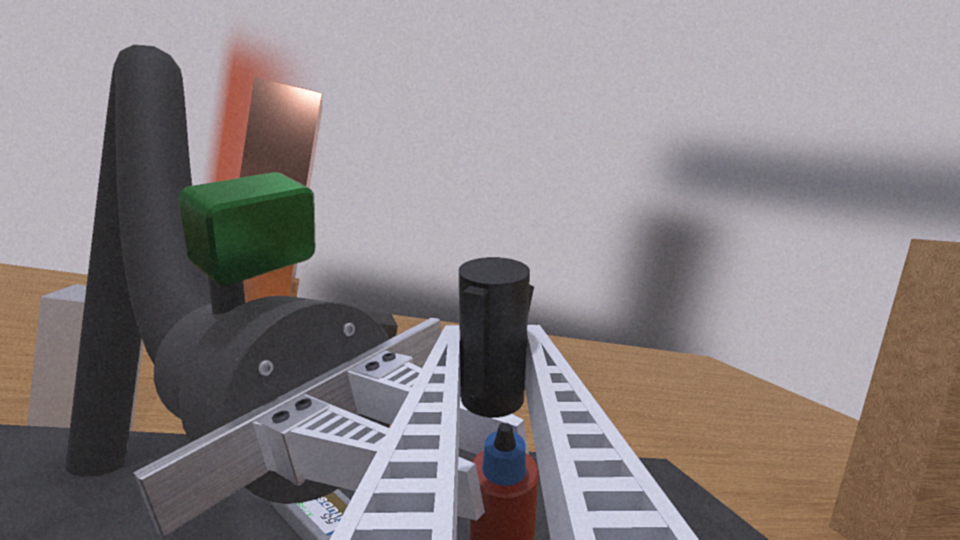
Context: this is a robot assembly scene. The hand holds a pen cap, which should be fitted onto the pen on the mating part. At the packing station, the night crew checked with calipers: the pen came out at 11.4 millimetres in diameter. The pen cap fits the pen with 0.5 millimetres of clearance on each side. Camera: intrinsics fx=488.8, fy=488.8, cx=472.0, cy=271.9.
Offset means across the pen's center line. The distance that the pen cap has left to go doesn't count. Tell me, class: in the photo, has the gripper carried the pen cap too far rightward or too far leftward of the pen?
It has carried it too far leftward.
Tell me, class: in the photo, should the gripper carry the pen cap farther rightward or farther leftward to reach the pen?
It should carry it farther rightward.
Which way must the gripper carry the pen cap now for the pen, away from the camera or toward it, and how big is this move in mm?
Away from the camera, 3.0 mm.
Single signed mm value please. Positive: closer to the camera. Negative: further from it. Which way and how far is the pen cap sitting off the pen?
3.0
